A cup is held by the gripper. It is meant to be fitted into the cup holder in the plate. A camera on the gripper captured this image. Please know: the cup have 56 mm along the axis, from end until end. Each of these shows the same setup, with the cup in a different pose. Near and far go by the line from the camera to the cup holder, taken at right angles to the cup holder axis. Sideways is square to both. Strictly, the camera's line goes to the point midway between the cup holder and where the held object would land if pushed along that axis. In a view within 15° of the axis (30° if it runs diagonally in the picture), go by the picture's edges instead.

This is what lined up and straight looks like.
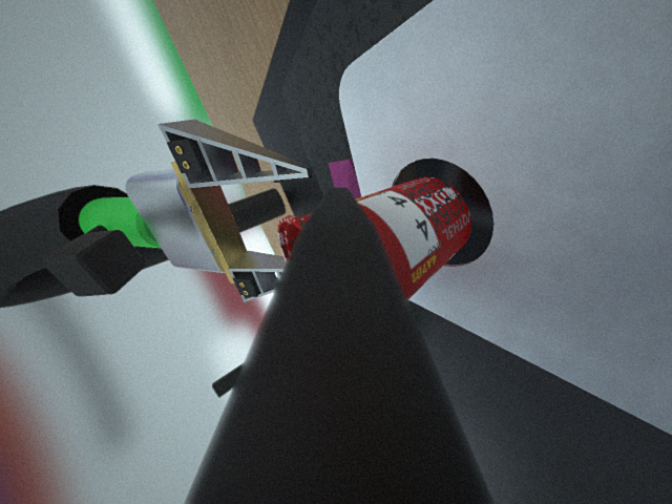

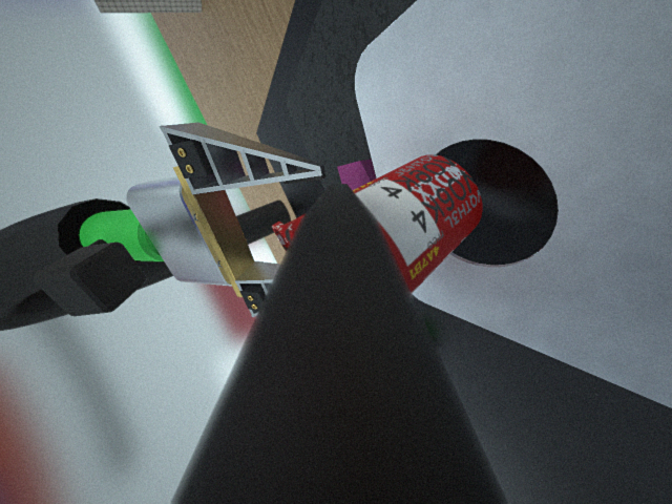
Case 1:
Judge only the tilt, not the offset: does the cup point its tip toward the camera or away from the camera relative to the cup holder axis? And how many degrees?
Toward, 10.8°
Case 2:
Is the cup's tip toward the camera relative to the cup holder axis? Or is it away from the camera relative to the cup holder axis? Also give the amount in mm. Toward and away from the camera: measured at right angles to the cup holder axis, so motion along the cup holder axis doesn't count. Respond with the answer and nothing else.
Away, 5.2 mm
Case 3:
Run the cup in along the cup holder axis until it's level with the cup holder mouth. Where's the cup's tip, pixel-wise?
(443, 194)
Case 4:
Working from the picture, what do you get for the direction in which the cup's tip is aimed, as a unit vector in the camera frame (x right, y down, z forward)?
[0.80, -0.55, 0.26]

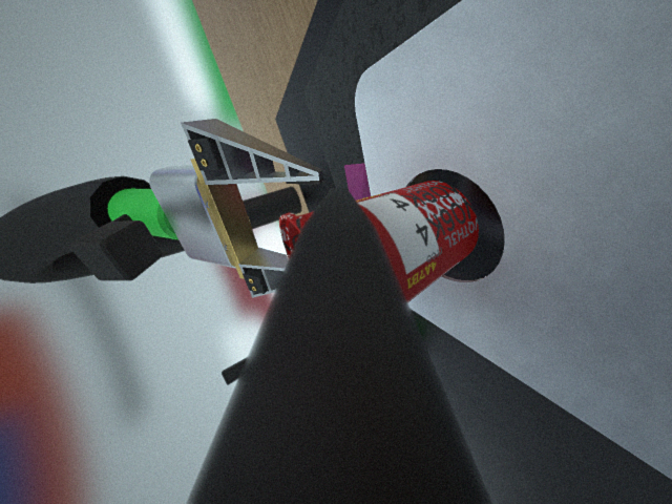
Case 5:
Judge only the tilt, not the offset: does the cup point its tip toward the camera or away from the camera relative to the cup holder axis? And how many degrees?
Toward, 0.4°
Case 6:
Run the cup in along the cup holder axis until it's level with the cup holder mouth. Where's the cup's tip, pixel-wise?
(437, 222)
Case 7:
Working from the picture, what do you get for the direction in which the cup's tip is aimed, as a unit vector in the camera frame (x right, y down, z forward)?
[0.86, -0.38, 0.35]

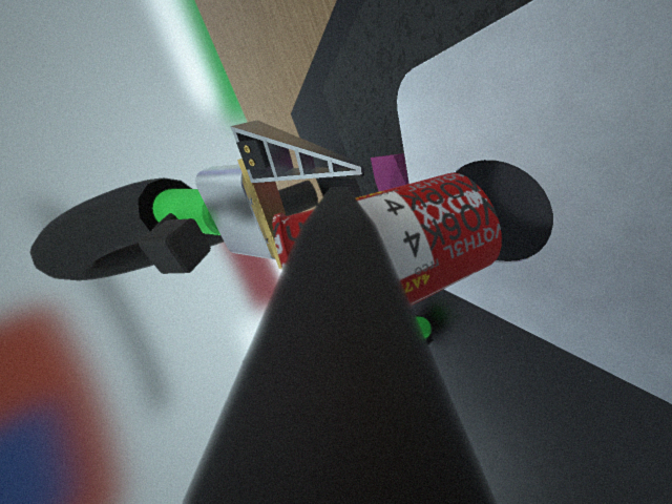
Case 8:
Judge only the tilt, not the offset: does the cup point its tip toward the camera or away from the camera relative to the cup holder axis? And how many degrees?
Toward, 14.1°
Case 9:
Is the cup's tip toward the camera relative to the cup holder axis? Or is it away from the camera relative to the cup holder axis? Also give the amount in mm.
Toward, 14.5 mm
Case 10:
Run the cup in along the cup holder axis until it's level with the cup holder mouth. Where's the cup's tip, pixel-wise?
(512, 192)
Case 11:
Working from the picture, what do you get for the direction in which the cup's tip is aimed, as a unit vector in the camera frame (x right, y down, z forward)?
[0.94, -0.35, 0.05]
